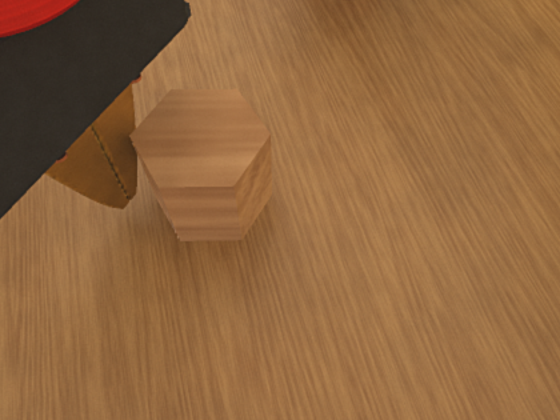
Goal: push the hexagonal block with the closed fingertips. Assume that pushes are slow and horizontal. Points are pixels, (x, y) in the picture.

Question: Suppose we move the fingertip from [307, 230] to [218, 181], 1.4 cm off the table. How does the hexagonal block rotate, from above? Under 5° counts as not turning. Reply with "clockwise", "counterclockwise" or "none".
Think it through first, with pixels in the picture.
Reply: In the picture, it goes mostly left.
The center of mass is at [207, 167]. Projected to the push's height, it's at [209, 176].
The push's line passes through the center of mass.
Pushing left, through the center of mass, slides it with almost no turn.
Answer: none
